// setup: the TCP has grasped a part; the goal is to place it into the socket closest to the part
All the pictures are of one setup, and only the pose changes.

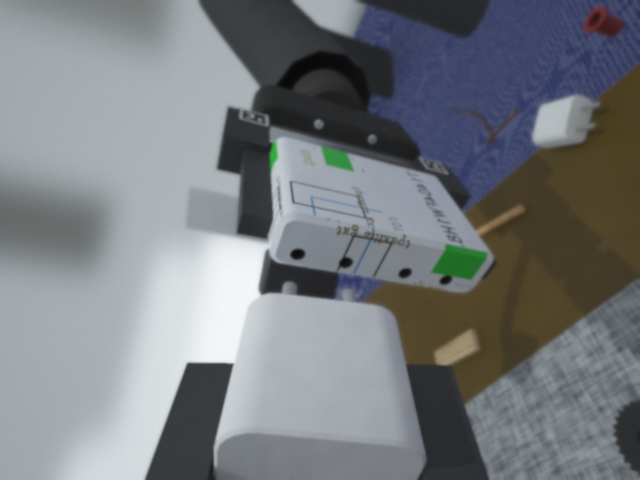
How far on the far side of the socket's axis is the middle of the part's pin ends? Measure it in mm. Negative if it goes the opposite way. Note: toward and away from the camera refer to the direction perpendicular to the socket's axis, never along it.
-6
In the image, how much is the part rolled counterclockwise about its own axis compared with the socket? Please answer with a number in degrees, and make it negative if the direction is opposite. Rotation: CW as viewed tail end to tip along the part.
10
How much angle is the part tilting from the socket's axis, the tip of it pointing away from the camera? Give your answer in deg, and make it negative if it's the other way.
7
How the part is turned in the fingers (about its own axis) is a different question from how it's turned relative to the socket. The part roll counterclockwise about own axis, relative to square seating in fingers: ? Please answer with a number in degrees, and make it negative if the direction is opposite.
-8
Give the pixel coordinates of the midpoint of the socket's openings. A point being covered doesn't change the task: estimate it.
[322, 258]
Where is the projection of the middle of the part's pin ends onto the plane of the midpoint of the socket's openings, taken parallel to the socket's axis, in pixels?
[312, 246]

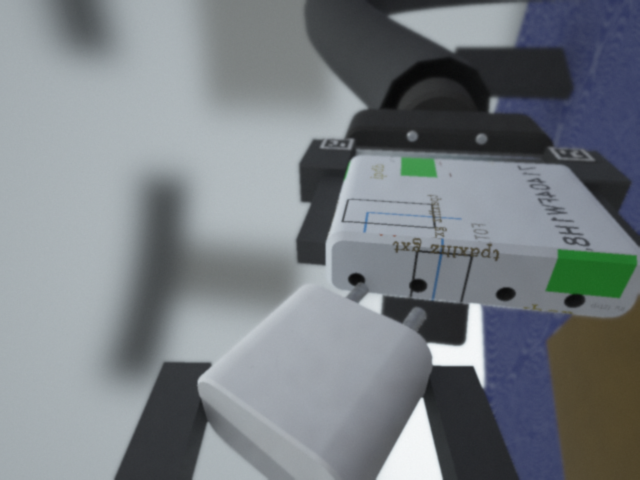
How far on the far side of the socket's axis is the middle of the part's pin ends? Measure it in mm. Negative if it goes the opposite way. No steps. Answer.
3
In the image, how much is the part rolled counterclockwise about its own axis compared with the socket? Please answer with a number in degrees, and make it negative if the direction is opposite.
-1
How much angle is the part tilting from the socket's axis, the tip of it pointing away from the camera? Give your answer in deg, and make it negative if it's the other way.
0
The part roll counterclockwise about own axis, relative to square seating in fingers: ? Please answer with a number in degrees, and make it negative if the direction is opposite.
1
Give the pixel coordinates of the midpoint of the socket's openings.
[387, 282]
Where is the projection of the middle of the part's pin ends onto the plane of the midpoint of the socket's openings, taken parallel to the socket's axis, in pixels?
[391, 289]

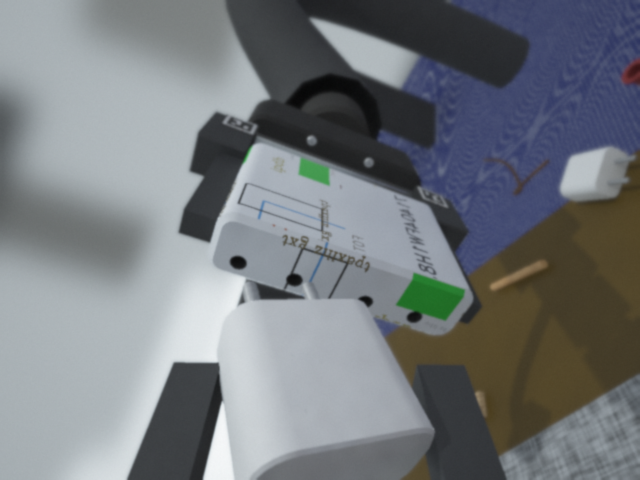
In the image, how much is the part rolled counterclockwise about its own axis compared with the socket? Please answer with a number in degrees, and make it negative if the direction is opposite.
5
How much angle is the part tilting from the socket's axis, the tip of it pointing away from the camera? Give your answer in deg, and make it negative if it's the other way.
-3
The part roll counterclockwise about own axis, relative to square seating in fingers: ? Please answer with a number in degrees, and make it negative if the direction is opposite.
-17
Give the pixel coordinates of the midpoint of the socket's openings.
[266, 271]
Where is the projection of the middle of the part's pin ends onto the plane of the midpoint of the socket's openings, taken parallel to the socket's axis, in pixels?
[281, 272]

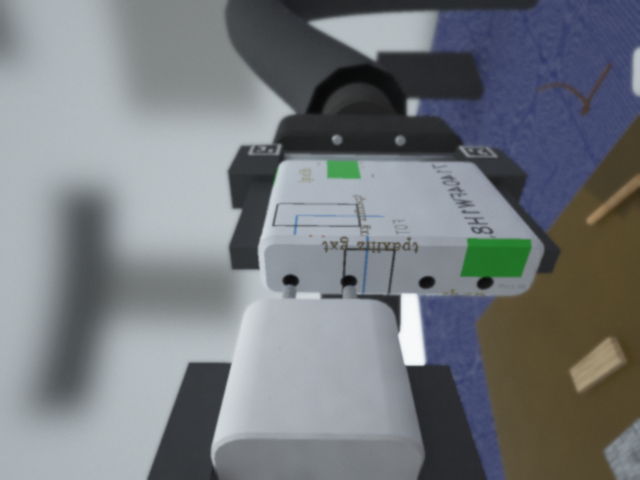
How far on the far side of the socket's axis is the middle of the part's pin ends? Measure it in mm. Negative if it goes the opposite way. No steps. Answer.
0
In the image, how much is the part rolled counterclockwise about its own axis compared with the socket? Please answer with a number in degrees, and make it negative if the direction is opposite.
0
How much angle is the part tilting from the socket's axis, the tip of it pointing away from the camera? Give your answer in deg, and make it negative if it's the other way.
0
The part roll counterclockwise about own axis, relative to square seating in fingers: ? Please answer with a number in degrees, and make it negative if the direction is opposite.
0
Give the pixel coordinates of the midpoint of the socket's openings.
[319, 281]
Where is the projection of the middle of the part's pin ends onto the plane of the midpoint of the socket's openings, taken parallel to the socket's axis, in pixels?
[319, 281]

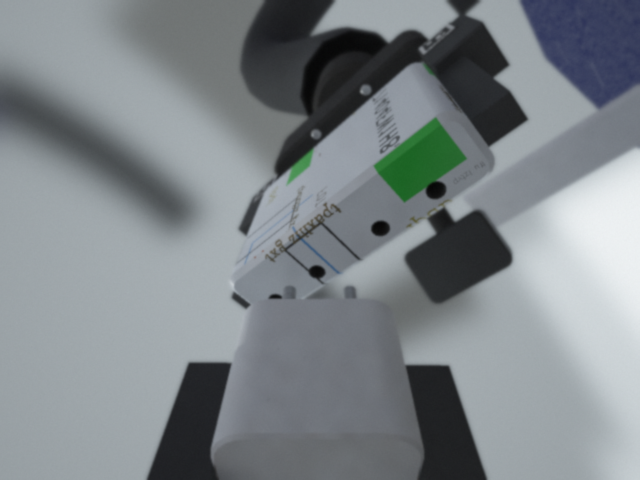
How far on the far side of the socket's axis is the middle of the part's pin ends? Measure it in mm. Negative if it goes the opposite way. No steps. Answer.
-3
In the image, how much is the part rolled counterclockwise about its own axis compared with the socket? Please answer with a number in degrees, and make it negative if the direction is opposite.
-42
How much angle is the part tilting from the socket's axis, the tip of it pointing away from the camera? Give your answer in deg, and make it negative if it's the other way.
2
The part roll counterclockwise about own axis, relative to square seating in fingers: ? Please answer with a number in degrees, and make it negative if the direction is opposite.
1
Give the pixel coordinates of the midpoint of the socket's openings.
[296, 286]
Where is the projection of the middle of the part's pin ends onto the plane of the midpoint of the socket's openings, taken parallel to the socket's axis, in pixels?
[320, 282]

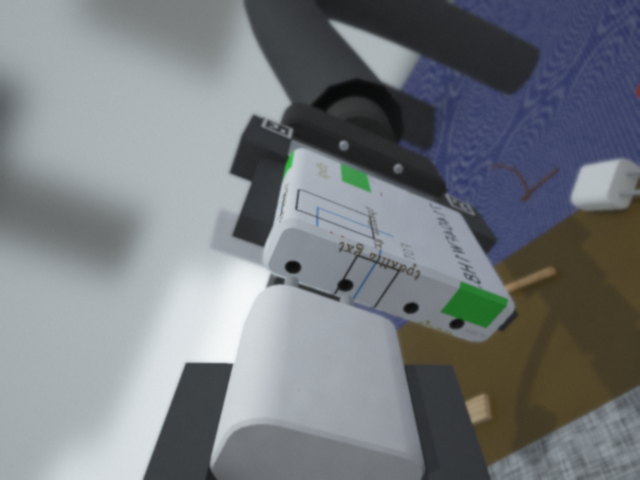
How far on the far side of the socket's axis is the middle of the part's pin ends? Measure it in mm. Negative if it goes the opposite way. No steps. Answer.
0
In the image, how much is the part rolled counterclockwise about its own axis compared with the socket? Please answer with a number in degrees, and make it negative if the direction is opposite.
0
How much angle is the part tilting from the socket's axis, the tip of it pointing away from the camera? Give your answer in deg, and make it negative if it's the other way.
0
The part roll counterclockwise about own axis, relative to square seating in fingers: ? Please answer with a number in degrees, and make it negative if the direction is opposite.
-23
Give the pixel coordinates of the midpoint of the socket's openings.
[319, 276]
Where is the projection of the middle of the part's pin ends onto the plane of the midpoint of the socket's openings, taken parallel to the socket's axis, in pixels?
[319, 276]

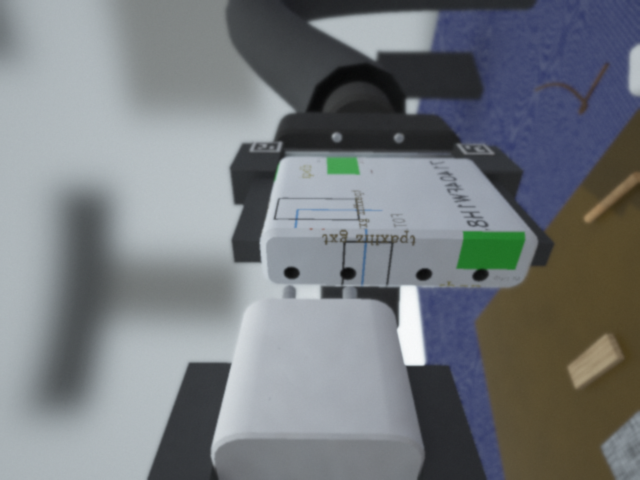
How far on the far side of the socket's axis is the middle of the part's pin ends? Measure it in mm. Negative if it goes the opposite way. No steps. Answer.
0
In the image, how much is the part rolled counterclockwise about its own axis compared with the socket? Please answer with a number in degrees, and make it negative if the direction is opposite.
0
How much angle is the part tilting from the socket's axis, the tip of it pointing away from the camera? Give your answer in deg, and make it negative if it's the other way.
0
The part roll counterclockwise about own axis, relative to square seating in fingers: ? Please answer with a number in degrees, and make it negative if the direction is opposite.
0
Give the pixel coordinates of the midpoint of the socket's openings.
[319, 273]
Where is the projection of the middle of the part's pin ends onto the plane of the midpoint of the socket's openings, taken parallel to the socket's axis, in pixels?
[319, 273]

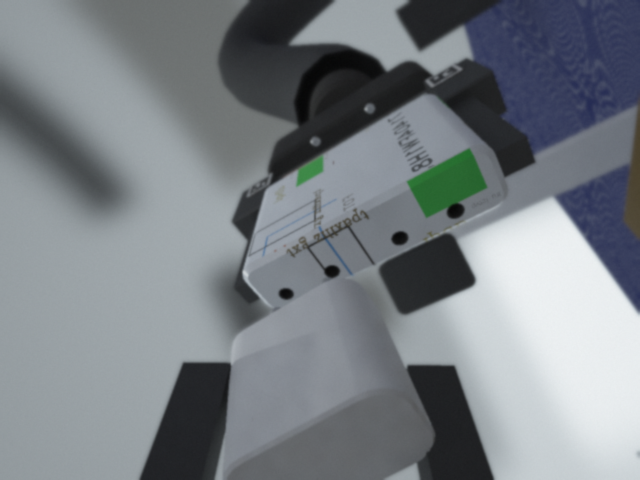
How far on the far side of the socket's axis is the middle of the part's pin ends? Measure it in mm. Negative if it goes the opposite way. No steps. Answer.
-3
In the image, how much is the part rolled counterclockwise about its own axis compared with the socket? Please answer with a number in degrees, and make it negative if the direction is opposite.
-1
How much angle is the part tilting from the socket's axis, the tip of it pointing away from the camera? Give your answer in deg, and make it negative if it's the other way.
6
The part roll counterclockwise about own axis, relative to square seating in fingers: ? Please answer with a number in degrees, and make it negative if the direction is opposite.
31
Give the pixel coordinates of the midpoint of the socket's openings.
[308, 282]
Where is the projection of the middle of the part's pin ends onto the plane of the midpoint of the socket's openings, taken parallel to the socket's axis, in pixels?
[303, 276]
